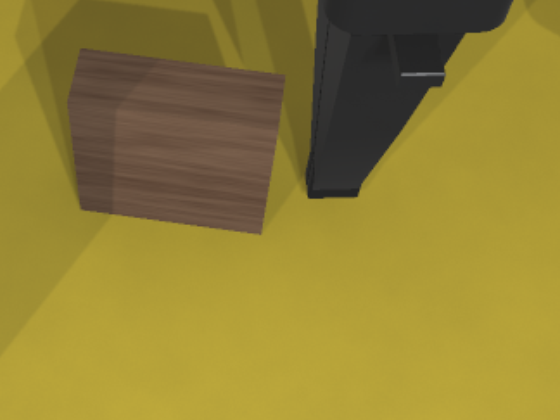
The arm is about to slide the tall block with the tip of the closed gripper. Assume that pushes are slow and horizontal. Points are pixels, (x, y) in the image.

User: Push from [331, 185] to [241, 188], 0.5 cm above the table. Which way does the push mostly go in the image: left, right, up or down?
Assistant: left

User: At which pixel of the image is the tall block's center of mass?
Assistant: [176, 147]

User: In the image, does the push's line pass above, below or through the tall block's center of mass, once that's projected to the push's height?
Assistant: Through it

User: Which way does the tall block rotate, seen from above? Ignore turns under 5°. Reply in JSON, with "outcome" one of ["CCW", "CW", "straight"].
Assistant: {"outcome": "straight"}
